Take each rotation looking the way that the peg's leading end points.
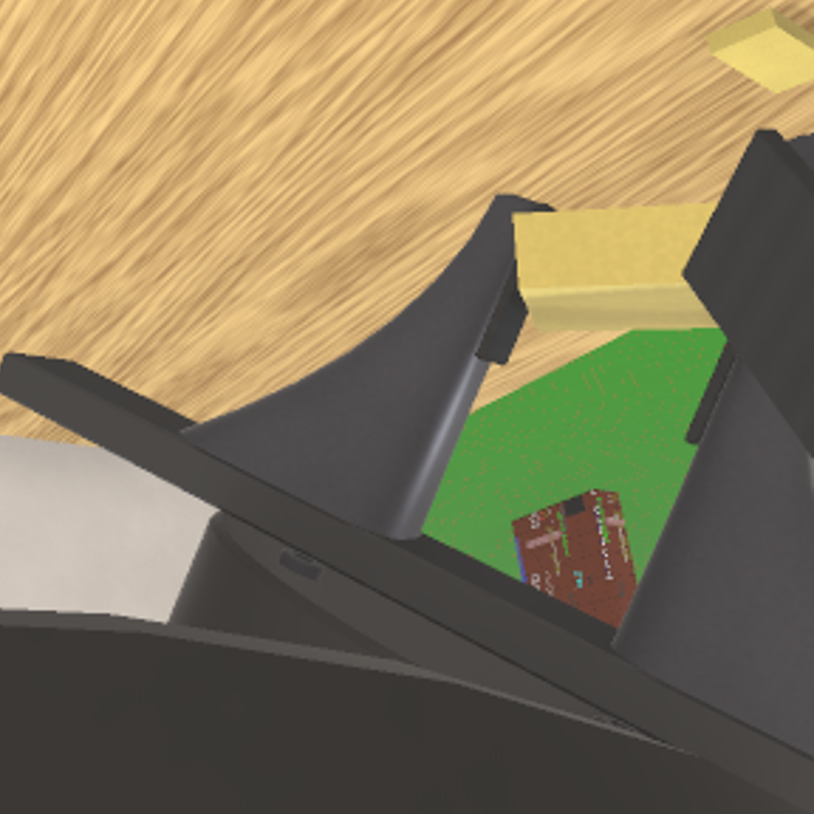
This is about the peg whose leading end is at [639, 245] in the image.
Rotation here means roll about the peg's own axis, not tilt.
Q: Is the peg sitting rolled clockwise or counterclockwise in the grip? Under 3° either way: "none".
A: Clockwise
